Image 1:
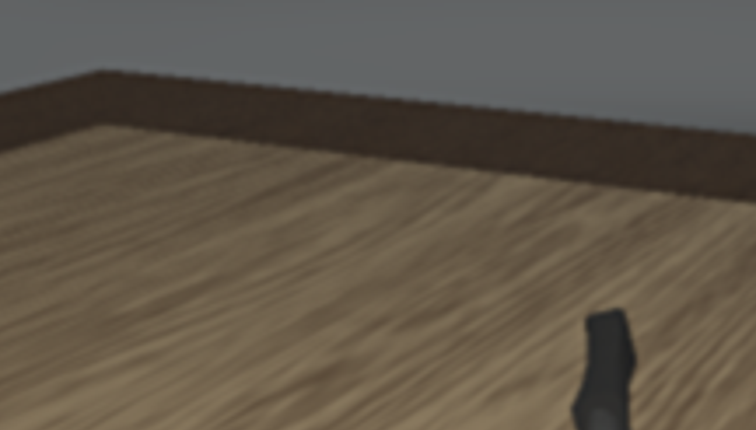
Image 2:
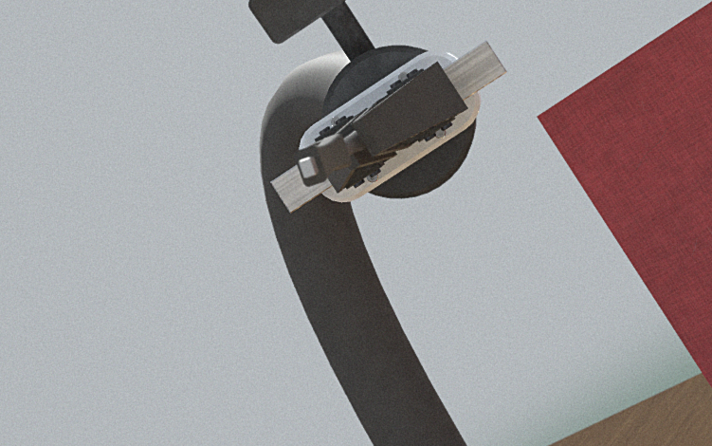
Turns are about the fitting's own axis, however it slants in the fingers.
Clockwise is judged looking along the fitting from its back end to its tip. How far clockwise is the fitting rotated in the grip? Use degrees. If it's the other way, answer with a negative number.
-14

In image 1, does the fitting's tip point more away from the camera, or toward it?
Away

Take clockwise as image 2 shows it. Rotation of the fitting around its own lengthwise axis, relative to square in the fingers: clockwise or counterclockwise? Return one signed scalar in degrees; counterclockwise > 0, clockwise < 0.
-14

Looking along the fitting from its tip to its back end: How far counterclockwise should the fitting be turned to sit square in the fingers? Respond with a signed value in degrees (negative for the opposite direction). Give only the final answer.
14

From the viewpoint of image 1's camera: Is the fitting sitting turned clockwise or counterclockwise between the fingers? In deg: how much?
14° counterclockwise
